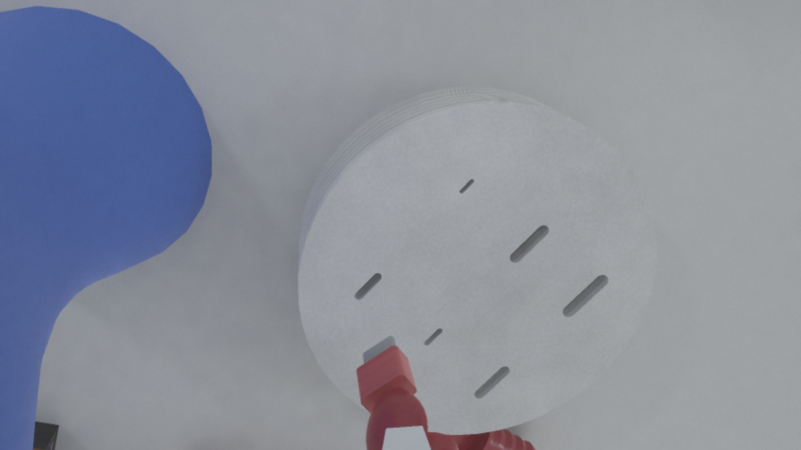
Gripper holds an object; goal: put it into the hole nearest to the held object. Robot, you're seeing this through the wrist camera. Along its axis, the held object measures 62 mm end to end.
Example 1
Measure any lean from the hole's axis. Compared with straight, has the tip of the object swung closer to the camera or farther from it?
closer
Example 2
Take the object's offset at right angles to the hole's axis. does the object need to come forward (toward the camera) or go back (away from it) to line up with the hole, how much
forward, 3 mm
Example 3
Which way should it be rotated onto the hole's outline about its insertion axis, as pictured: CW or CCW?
CCW
